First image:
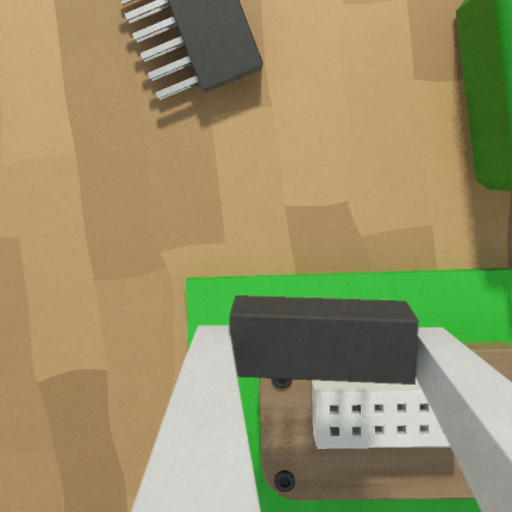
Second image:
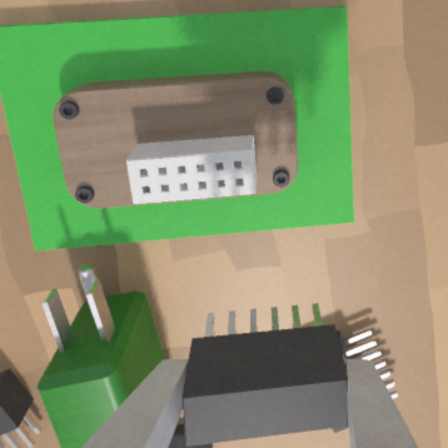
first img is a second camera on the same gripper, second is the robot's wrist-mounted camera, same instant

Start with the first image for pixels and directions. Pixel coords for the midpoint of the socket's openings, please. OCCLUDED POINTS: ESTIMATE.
(390, 420)
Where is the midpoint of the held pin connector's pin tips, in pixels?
(316, 313)
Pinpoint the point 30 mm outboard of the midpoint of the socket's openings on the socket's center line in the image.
(417, 465)
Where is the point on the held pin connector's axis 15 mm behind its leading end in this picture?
(319, 332)
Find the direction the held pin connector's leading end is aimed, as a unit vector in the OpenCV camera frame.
[0.13, -0.16, 0.98]
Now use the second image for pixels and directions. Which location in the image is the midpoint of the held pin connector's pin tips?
(264, 319)
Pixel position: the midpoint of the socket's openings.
(191, 177)
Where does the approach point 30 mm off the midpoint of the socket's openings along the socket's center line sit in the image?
(168, 239)
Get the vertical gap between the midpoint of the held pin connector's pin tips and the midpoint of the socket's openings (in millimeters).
22.5
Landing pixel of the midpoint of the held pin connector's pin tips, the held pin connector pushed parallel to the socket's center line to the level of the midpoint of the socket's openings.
(265, 264)
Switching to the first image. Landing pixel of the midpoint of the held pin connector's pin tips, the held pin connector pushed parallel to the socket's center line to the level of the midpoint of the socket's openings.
(308, 296)
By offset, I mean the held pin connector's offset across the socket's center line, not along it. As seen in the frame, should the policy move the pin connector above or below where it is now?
Below
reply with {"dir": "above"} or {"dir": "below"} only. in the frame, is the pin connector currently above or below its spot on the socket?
{"dir": "above"}
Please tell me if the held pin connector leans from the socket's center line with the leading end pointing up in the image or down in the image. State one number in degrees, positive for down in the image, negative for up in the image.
-4
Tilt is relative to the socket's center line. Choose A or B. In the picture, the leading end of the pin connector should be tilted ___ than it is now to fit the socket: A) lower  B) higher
A
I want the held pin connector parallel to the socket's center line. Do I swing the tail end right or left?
right
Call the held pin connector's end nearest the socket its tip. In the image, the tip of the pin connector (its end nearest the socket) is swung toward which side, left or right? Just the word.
right
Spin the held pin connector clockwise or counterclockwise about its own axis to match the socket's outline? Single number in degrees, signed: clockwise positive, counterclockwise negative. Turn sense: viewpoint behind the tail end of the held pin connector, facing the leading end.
-3
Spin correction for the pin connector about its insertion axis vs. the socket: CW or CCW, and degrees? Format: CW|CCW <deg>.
CCW 3
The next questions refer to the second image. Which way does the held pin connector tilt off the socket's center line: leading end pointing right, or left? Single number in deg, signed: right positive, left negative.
-2
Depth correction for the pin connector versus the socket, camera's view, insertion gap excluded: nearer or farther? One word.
nearer
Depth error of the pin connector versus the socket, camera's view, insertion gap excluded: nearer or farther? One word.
farther
